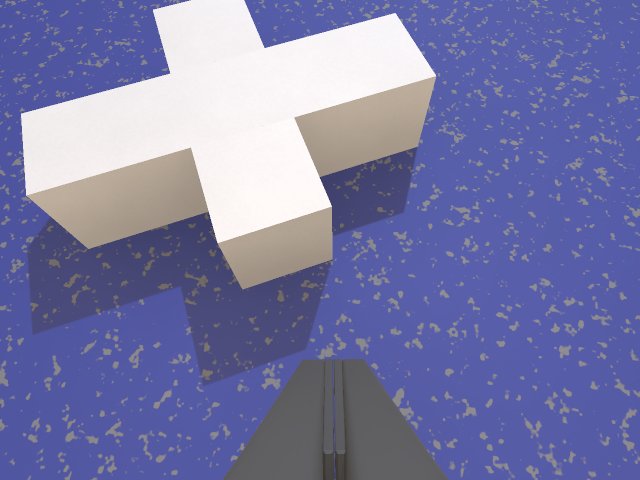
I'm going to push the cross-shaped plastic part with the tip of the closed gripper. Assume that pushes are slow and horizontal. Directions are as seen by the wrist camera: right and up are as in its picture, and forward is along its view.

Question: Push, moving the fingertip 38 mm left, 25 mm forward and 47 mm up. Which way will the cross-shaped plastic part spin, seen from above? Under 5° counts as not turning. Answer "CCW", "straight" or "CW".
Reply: CW

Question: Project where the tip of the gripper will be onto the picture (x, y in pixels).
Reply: (195, 188)

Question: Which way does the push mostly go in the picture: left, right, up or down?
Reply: up

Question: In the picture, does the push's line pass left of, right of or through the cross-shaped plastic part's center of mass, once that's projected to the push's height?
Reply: Left of it

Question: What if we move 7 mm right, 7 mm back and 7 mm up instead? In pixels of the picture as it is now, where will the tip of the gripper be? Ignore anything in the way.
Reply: (370, 364)
